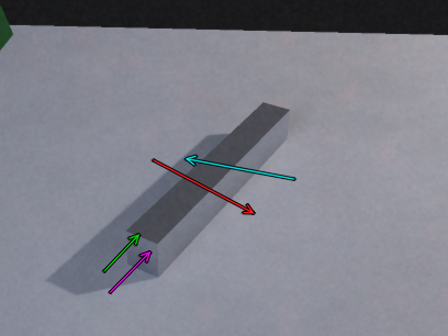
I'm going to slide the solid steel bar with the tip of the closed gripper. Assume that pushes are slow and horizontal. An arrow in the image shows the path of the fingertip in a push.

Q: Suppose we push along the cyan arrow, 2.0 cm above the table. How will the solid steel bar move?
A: It slides, and turns counterclockwise by about 20° (seen from above).
